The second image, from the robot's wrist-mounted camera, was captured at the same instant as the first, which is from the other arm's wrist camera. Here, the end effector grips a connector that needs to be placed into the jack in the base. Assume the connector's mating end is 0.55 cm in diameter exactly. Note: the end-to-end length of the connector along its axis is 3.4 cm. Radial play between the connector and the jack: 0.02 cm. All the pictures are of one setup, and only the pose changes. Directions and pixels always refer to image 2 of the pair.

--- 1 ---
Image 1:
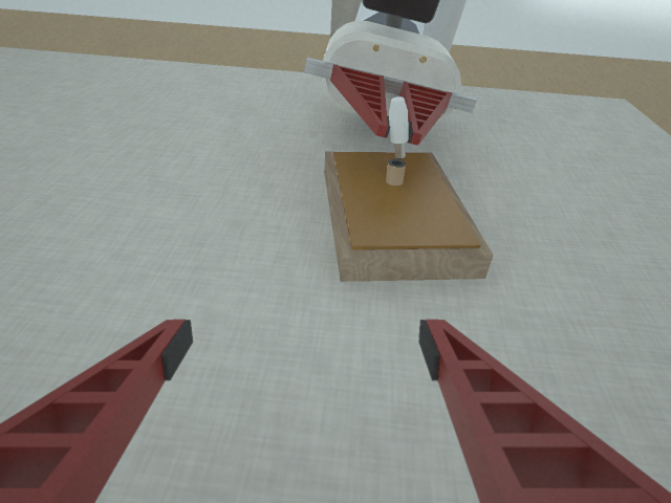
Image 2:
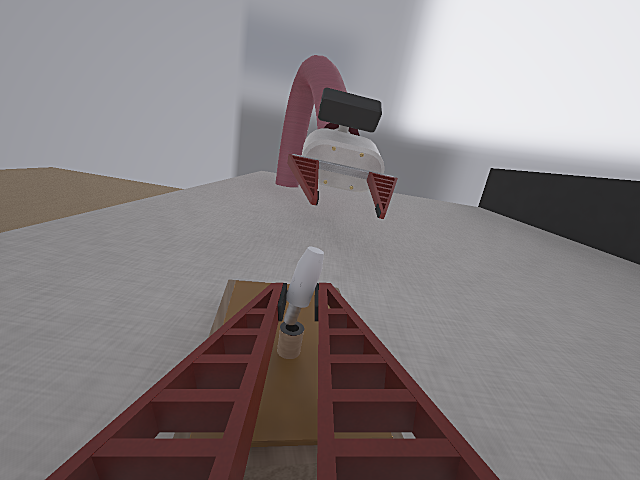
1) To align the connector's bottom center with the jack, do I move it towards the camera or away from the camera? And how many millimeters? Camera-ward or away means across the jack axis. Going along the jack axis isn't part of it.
Away, 1.1 mm

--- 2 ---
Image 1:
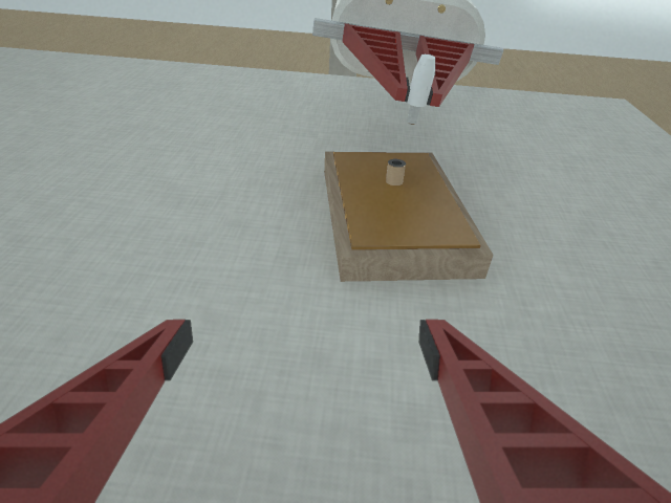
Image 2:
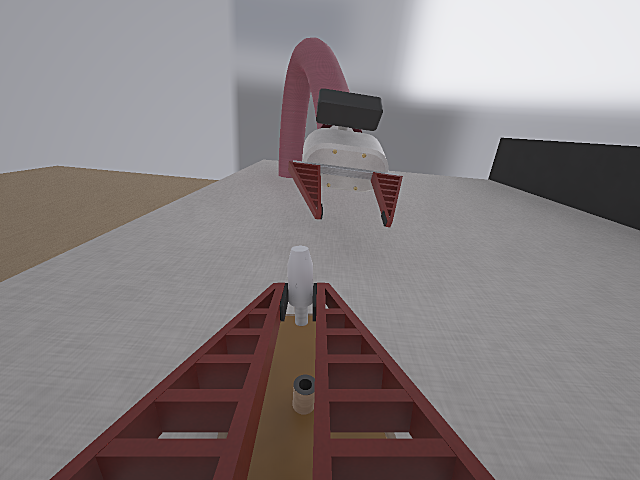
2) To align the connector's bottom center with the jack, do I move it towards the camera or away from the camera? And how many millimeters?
Towards, 6.9 mm

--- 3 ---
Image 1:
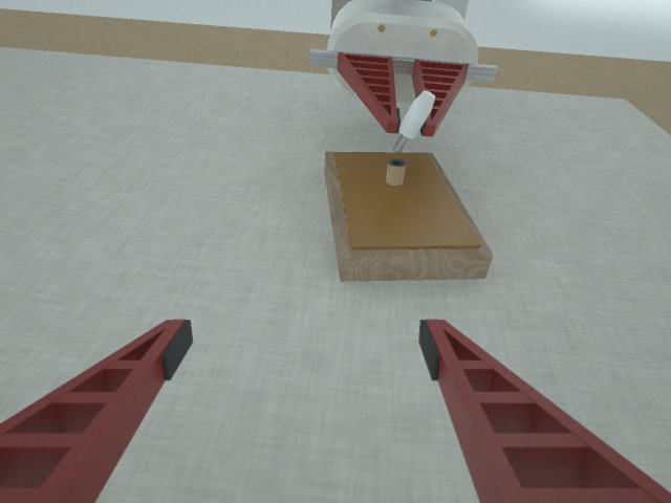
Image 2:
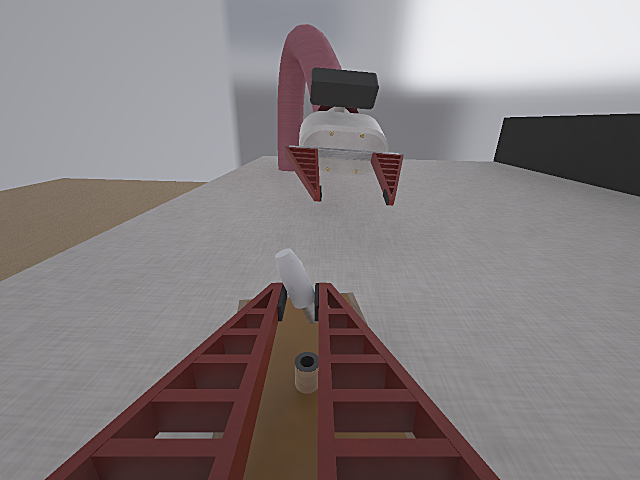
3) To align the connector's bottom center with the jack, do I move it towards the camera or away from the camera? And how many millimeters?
Towards, 10.4 mm
